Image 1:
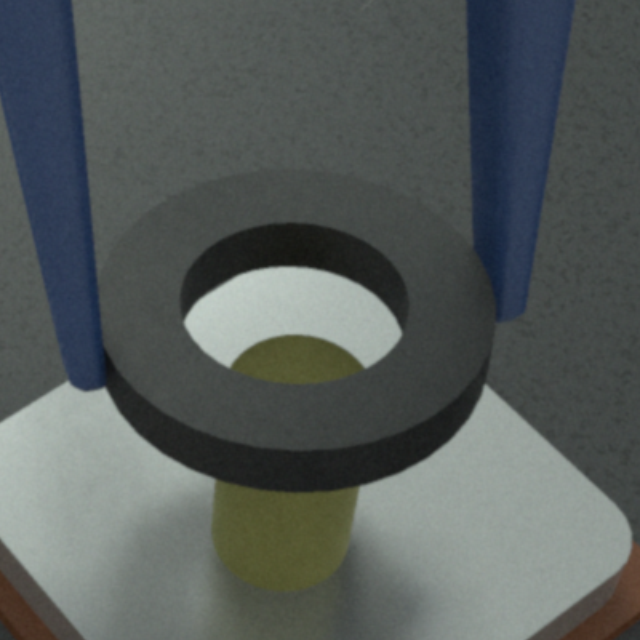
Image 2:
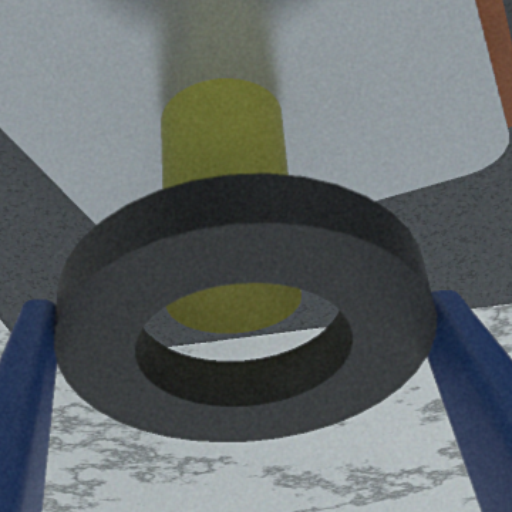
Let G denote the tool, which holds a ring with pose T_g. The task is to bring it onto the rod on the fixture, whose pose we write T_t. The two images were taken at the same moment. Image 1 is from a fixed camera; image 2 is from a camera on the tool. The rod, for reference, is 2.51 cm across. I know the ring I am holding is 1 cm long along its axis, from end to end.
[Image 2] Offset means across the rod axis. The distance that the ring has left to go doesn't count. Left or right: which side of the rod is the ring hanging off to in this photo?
right
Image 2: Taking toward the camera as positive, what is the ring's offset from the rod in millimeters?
7 mm
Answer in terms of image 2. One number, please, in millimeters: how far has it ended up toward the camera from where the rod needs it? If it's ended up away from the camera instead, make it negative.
+7 mm
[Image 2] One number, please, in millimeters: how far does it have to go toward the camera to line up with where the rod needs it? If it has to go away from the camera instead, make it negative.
-7 mm
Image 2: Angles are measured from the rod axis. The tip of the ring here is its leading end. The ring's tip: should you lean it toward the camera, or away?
toward
